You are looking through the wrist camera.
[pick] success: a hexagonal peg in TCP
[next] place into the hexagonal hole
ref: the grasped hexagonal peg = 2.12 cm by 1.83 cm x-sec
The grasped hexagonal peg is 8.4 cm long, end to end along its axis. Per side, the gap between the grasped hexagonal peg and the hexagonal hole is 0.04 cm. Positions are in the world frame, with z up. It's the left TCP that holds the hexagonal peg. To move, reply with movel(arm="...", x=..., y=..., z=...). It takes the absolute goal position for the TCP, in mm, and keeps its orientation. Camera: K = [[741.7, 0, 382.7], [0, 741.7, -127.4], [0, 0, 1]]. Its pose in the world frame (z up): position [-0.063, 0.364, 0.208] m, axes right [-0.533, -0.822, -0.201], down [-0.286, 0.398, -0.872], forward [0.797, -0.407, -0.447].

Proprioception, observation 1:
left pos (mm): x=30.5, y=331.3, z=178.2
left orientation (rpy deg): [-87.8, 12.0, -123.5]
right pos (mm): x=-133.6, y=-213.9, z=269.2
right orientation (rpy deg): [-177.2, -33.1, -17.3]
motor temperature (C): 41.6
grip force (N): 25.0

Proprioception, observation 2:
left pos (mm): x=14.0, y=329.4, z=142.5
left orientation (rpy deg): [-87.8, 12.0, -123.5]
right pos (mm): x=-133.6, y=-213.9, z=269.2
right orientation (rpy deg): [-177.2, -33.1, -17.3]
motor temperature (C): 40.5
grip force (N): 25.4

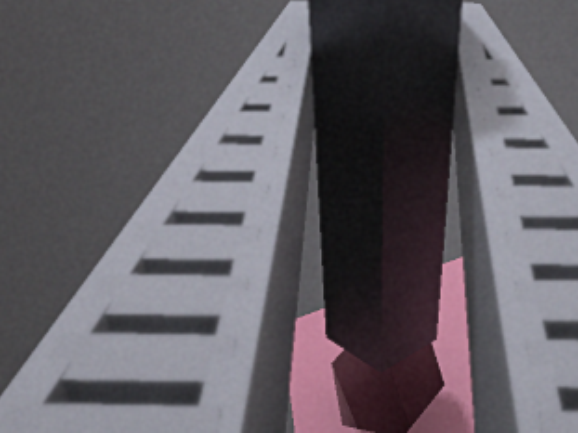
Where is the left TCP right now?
x=14.0, y=329.4, z=142.5

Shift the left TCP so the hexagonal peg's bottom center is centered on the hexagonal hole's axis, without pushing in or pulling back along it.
movel(arm="left", x=15.7, y=332.1, z=142.5)
